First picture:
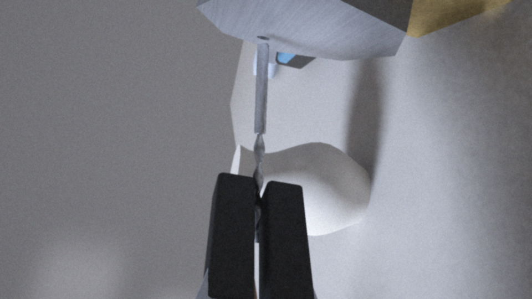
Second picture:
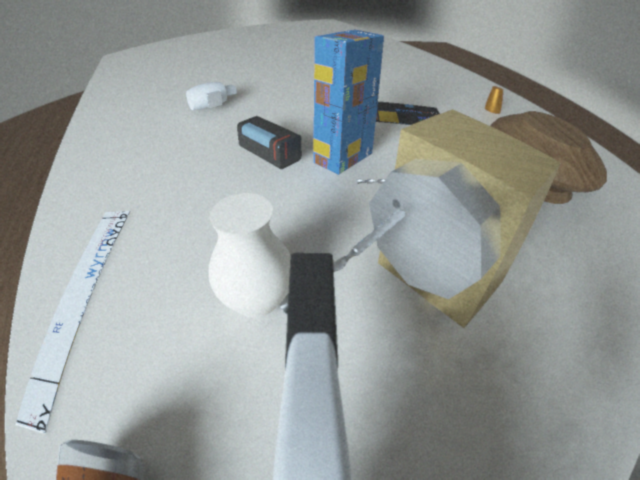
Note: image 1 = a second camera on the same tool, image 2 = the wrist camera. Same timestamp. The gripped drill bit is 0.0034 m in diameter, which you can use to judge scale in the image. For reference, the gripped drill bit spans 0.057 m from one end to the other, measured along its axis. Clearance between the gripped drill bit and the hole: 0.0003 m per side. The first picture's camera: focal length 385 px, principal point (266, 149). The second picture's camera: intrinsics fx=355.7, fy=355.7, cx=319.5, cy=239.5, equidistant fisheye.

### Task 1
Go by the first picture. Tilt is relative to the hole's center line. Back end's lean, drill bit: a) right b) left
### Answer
a

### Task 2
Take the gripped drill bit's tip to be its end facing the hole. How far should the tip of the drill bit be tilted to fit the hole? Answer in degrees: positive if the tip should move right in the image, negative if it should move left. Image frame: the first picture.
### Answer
+8.5°

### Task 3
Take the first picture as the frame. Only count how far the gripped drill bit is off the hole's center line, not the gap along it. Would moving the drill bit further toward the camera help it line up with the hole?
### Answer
No
